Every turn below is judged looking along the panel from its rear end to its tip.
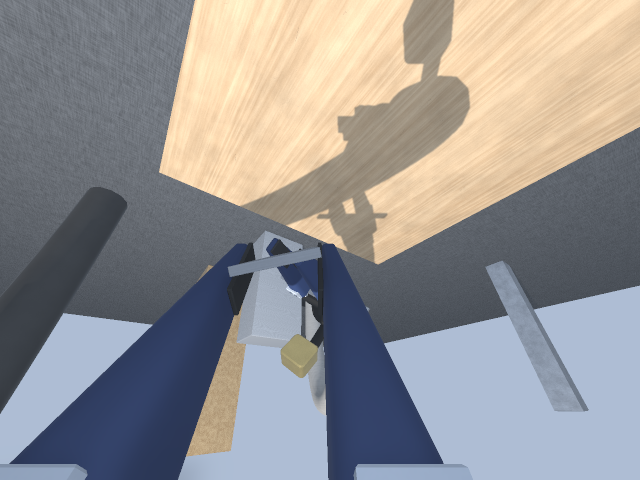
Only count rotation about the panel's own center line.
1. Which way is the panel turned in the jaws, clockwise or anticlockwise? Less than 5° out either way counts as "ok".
anticlockwise
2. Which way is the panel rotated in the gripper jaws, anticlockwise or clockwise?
anticlockwise
